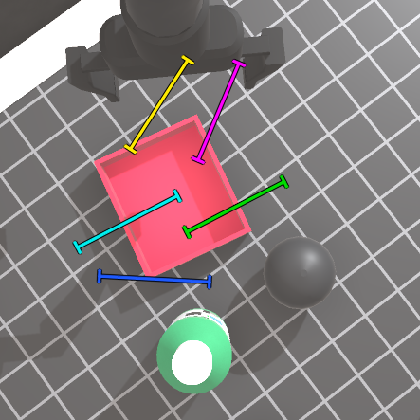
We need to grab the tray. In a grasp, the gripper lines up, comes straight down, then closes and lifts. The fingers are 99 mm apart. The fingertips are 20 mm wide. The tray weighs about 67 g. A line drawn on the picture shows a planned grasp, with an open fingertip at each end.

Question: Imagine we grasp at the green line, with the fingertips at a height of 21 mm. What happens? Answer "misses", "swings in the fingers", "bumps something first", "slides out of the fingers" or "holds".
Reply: holds
